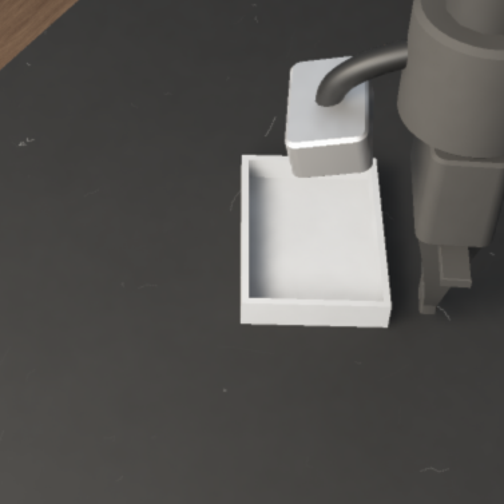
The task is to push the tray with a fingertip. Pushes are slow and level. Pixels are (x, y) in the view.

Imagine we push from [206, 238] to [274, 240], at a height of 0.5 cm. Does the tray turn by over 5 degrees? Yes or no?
No
